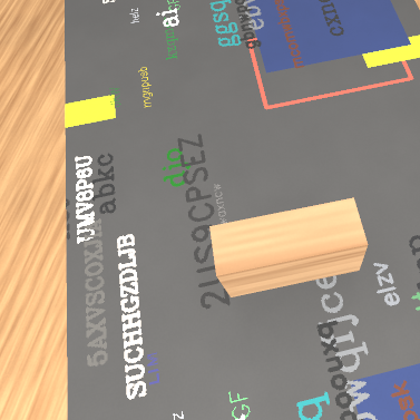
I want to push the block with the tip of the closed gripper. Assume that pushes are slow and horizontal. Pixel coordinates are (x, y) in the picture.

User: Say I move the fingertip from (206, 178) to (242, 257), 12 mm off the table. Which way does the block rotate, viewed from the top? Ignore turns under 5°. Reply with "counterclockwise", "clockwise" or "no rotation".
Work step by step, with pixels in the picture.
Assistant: In the picture, it goes mostly down.
The center of mass is at (289, 249).
The push's line passes left of the center of mass.
Pushing down, left of the center of mass, turns it counterclockwise.
Answer: counterclockwise
